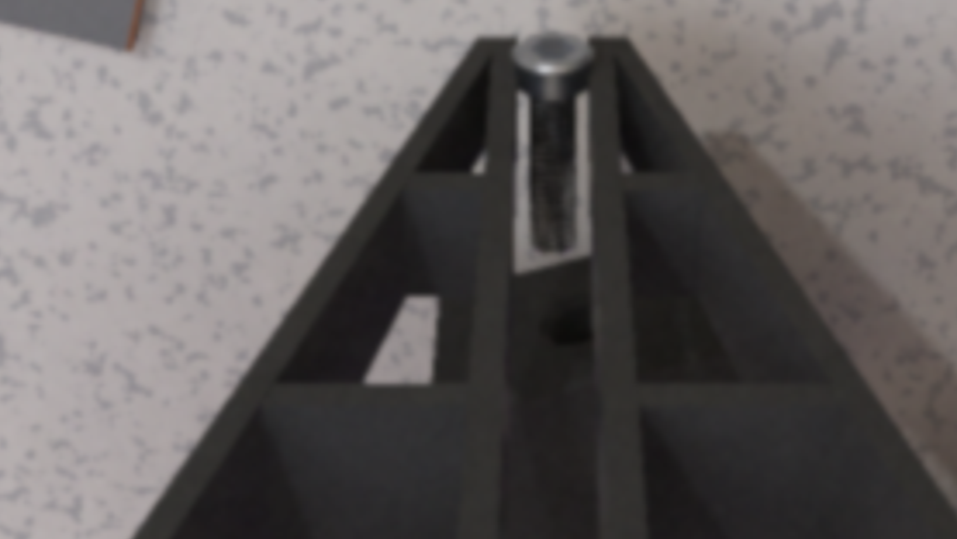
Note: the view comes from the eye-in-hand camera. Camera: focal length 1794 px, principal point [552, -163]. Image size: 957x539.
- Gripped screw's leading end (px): [552, 242]
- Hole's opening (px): [578, 318]
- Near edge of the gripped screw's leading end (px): [557, 256]
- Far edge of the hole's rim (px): [571, 300]
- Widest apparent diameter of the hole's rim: 64 px
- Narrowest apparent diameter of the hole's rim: 38 px
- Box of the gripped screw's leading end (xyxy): [528, 228, 577, 257]
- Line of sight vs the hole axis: 55 deg
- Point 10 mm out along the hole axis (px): [545, 223]
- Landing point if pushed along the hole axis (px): [594, 362]
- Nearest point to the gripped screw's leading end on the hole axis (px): [537, 201]
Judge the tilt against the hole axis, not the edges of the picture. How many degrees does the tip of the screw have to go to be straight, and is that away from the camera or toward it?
4°, toward the camera
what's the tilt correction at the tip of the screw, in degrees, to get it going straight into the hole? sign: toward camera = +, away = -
+4°
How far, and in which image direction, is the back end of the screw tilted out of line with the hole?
16° to the right
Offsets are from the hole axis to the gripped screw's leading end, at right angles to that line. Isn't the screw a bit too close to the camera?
Yes
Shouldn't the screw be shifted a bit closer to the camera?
No
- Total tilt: 16 deg
